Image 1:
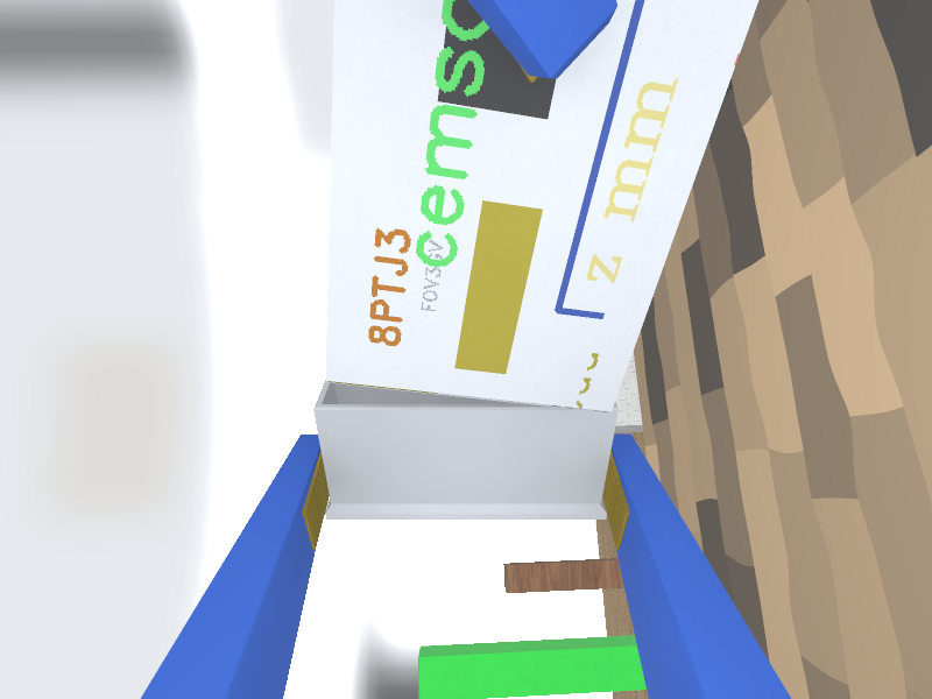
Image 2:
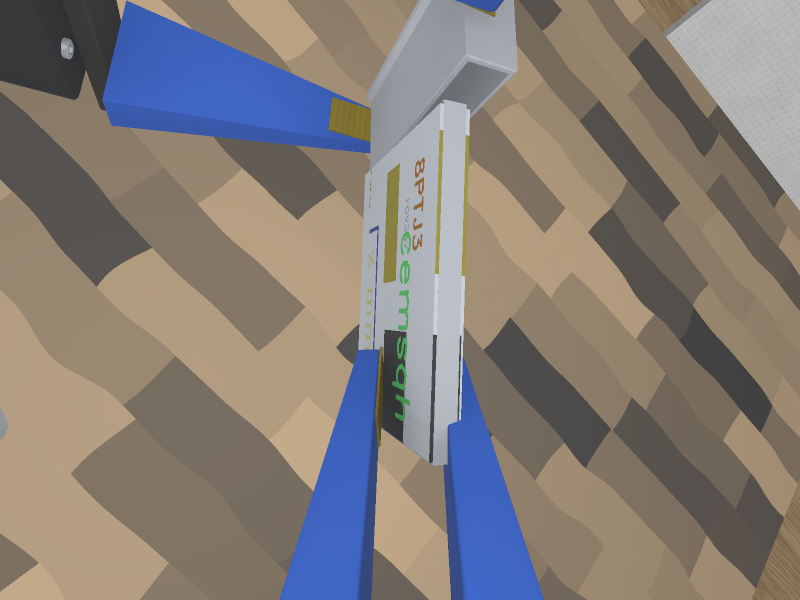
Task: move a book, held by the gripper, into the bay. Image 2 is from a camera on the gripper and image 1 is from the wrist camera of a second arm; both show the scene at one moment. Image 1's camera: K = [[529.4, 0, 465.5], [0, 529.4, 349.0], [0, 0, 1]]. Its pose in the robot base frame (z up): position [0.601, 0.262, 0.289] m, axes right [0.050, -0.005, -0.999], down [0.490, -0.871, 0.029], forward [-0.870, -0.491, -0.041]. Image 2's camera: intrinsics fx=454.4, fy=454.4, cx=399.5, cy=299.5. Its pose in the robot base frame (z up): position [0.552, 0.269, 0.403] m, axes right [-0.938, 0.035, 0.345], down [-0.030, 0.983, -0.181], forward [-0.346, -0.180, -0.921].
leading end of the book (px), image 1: (470, 390)
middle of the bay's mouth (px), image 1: (465, 388)
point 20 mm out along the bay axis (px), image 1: (465, 313)
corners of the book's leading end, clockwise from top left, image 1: (334, 367), (599, 396), (606, 412), (328, 382)
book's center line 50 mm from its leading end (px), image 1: (515, 155)
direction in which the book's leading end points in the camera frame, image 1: [-0.15, 0.86, 0.49]
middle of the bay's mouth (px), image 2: (429, 134)
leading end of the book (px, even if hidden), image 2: (407, 145)
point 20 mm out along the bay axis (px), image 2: (430, 194)
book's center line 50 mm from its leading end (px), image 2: (401, 307)
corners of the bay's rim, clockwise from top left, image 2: (468, 61), (509, 74), (404, 180), (375, 175)
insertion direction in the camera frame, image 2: [0.00, -0.98, 0.19]
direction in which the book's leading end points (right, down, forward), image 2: [0.04, -1.00, 0.04]
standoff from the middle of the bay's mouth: 4.7 mm
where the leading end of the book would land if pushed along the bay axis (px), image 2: (407, 131)
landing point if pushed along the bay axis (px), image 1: (470, 407)
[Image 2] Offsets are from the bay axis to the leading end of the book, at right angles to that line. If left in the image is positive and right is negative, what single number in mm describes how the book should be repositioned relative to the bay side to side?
-6.9 mm
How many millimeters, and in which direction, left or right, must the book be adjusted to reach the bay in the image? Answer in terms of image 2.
6.9 mm, right
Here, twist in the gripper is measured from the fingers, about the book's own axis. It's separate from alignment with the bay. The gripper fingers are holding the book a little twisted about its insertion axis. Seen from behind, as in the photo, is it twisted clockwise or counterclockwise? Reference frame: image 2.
Clockwise
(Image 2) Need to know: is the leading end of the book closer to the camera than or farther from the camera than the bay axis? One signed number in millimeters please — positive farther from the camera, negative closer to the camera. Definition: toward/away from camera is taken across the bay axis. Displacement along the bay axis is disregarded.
-2.1
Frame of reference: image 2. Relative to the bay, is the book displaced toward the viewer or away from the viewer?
Toward the viewer
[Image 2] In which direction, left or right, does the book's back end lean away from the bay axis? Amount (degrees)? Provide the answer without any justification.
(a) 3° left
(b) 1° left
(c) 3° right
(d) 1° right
a
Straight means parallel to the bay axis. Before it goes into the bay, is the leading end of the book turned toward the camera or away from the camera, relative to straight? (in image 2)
toward
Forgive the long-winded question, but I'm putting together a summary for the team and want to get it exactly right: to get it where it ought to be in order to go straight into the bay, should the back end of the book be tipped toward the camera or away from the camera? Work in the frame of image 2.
Toward
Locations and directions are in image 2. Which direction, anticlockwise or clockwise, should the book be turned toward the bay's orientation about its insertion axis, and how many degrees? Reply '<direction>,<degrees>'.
clockwise,2
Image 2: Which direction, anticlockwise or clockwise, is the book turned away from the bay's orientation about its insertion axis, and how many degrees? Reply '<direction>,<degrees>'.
anticlockwise,2
